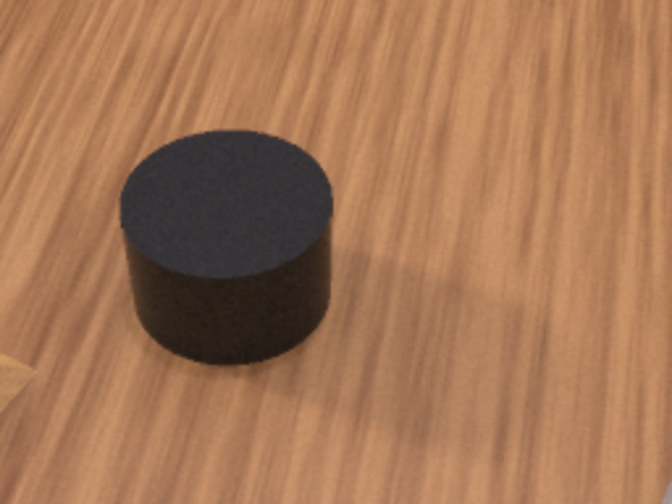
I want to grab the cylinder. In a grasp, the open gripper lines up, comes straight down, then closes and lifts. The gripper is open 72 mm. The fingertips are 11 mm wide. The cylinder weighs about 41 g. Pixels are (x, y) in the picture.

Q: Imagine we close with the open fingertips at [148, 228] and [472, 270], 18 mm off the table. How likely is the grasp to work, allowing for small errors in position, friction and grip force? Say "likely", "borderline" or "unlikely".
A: unlikely
